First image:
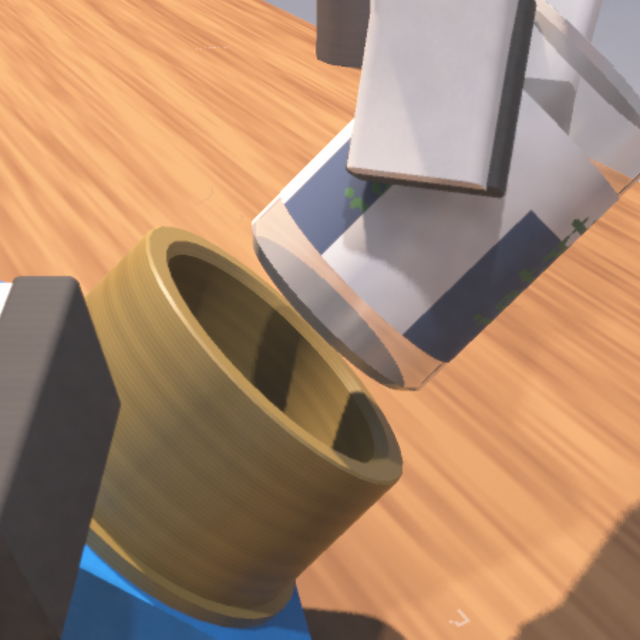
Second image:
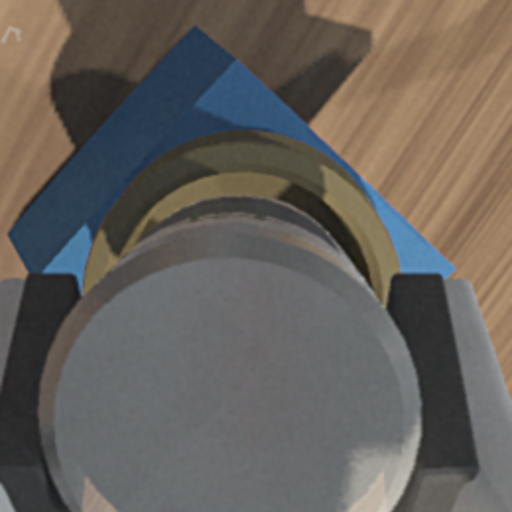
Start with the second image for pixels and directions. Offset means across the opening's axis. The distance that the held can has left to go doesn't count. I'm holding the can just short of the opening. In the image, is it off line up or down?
up
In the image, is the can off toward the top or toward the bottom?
Top
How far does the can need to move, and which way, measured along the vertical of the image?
1 mm toward the bottom
